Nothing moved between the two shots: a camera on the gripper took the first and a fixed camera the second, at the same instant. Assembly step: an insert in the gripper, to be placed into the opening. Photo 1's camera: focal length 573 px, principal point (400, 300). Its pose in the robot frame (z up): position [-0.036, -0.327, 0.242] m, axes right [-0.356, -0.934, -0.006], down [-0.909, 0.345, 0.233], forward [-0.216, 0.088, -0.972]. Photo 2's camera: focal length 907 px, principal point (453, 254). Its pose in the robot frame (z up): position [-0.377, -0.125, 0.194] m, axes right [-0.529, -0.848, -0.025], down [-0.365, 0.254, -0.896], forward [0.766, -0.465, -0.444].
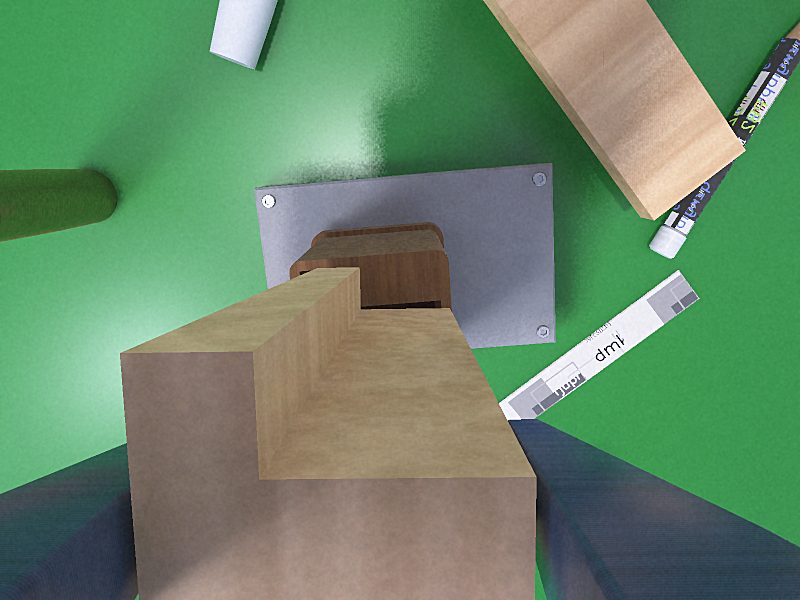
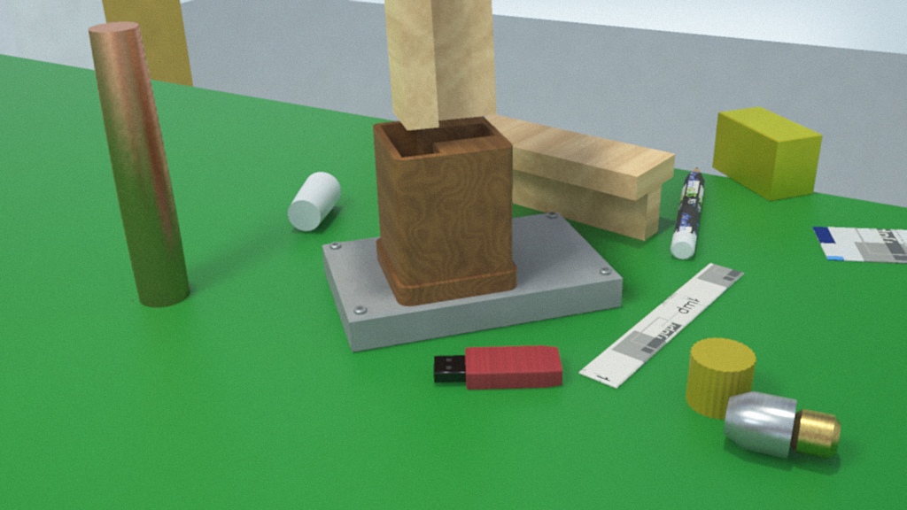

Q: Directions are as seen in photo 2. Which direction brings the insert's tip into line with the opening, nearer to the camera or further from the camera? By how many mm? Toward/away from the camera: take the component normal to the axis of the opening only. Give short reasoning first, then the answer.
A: Photo 2: tip at (446, 116), opening at (440, 134)
Photo 1: tip at (384, 332), opening at (375, 332)
Let g be the gap along the axis, d the offset away from photo 2's camera, and s the offset to the right in photo 2
s ≈ 2.7 mm
In photo 2 it looks 7.3 mm out along the axis: 0.95 g + 0.32 d = 7.3
In photo 1 it looks -0.6 mm out along the axis: 0.29 g - 0.96 d = -0.6
Solving: g = 6.8 mm, d = 2.7 mm
Answer: Nearer, 2.7 mm
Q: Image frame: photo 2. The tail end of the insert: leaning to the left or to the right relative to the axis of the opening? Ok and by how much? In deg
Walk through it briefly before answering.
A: Tip at (446, 116)
30 mm back along its center line: (441, 39)
If it were straight, that would be at (444, 40)
The difference has a component of 2.2 px to the left
At about 2.6 px/mm, that's 2.2 / 2.6 = 0.8 mm
Its tail end leans asin(0.8 / 30) = 2° that way, so its tip points to the right
Answer: Left, 2 deg
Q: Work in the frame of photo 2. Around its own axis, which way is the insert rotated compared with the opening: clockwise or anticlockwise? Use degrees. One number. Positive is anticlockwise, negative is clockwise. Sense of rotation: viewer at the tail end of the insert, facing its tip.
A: -4
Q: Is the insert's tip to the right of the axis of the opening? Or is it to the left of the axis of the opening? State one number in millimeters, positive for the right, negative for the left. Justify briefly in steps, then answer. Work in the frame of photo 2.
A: Tip at (446, 116), opening at (440, 134)
Gap along the axis ≈ 6.8 mm
Pushed straight in, it lands at (447, 132)
Its miss has a component of 6.8 px to the right
Scale that way ≈ 2.5 px/mm
Offset = 6.8 / 2.5 = 2.7 mm
Answer: 2.7
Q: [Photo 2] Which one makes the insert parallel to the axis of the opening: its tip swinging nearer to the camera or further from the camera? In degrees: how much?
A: Further, 6 deg
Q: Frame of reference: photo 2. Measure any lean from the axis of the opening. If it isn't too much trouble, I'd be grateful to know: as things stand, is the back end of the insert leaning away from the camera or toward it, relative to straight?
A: Away
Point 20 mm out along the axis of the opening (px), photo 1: (371, 354)
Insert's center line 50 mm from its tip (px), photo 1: (374, 376)
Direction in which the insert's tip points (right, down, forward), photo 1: [0.02, -0.12, 0.99]
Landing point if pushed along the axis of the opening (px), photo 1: (385, 325)
